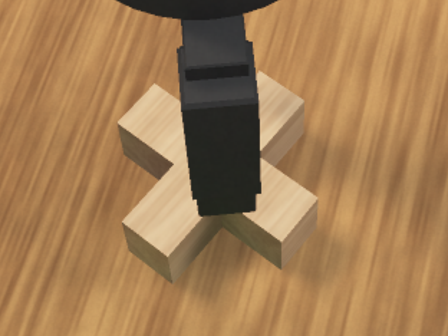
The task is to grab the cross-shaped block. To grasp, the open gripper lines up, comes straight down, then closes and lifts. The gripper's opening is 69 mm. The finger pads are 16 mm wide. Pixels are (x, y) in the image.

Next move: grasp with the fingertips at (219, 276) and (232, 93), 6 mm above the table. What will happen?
It's held firmly, and lifts cleanly.
